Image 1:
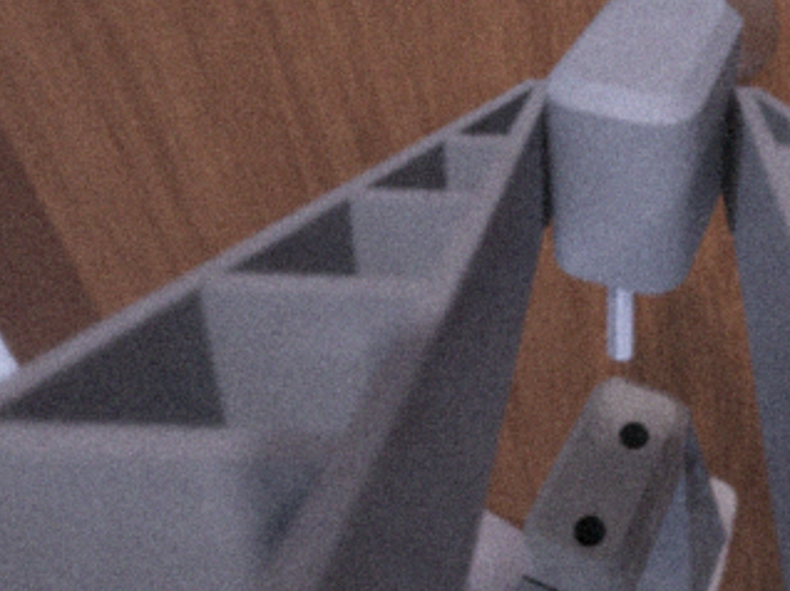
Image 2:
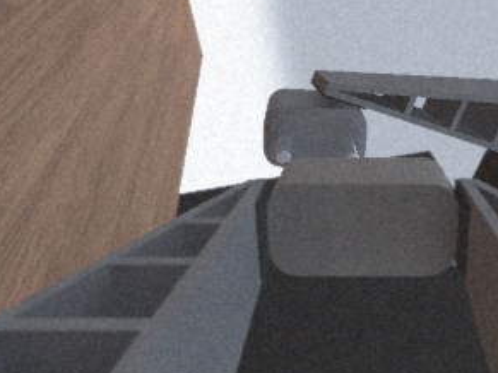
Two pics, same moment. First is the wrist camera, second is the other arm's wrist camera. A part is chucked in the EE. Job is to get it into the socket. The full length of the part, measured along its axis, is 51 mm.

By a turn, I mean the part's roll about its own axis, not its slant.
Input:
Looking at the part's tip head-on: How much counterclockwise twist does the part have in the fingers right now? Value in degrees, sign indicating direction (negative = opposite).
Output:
17.4

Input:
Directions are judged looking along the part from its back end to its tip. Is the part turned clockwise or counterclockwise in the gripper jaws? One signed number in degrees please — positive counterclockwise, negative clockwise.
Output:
-17.4
